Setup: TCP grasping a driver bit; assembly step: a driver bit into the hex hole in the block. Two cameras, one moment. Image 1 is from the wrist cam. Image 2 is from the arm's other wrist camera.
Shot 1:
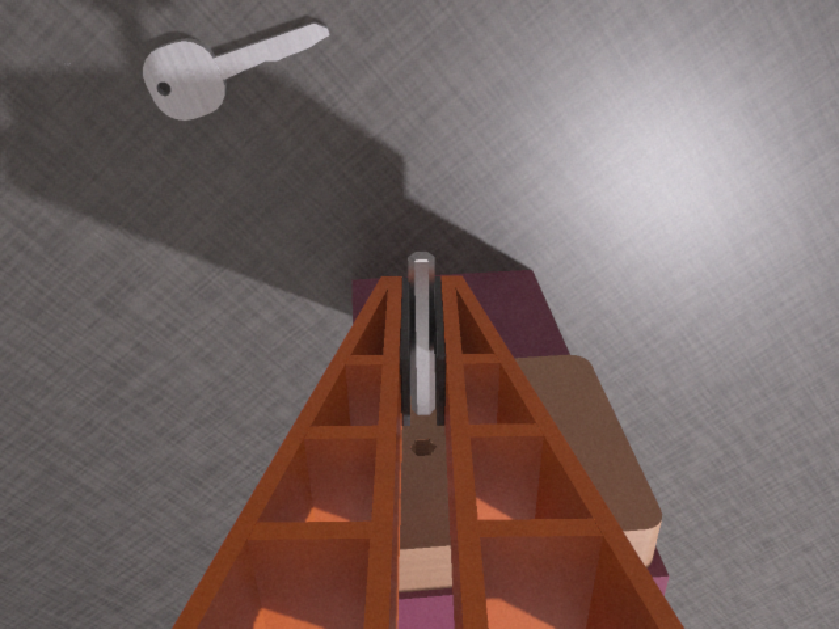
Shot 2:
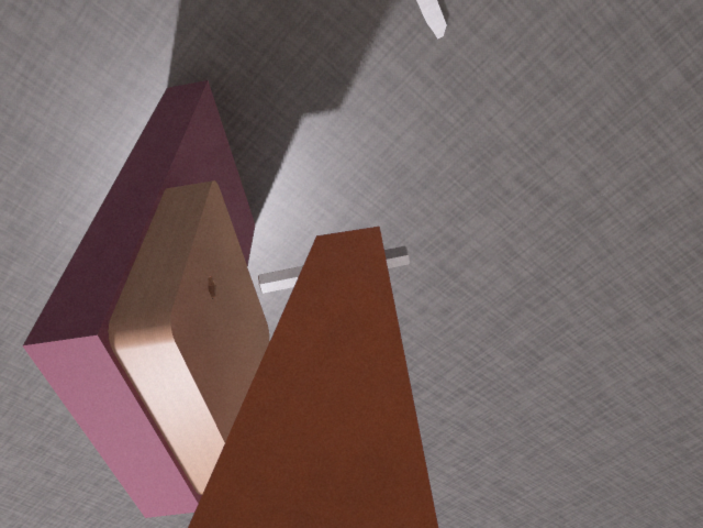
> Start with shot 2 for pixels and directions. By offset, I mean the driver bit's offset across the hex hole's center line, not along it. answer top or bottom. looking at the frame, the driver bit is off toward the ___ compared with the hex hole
bottom
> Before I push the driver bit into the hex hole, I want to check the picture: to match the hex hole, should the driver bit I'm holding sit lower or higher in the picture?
higher
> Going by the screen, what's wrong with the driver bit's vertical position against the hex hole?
It's low
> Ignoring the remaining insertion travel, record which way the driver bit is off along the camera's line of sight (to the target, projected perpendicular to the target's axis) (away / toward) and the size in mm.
Toward, 1.0 mm
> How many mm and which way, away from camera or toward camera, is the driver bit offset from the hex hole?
1.0 mm toward the camera.
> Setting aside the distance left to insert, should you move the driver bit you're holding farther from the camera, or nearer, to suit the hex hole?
Farther
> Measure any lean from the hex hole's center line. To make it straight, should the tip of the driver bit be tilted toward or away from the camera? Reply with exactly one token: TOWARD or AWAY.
AWAY
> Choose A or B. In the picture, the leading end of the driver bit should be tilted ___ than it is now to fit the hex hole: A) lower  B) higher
B
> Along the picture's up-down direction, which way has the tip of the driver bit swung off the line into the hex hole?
Downward
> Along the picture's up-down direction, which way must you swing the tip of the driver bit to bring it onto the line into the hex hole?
Upward
